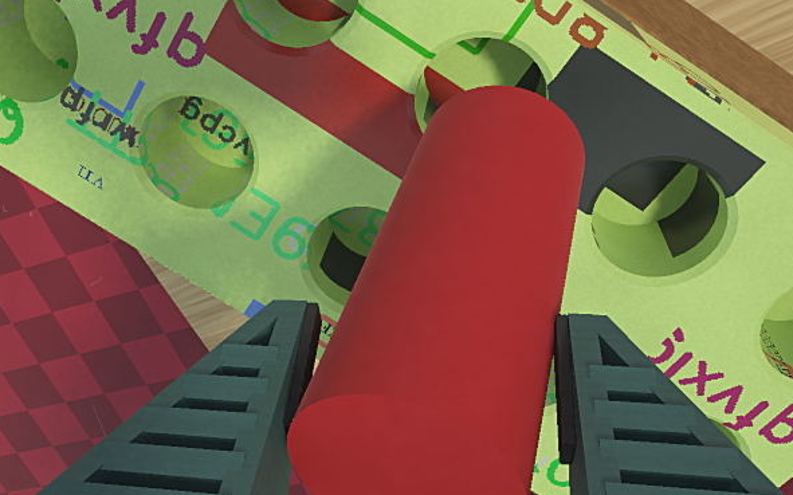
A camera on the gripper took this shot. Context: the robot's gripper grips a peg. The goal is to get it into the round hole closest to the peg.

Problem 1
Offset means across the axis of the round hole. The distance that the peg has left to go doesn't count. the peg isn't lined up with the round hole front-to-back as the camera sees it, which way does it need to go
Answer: back, away from the camera
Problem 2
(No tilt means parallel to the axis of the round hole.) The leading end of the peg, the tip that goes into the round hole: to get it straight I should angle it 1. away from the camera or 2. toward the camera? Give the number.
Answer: 1
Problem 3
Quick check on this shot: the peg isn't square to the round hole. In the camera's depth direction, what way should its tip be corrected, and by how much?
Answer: Away from the camera, 13°
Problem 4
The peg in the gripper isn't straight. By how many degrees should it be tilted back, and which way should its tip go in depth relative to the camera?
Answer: 13°, tip away from the camera
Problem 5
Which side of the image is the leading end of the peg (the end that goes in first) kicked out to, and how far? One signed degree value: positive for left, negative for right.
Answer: -10°
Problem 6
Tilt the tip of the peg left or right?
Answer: Left
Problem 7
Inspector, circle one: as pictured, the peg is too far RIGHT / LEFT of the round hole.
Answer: Right
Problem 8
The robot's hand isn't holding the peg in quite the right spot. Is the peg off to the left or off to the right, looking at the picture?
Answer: It's off to the right.
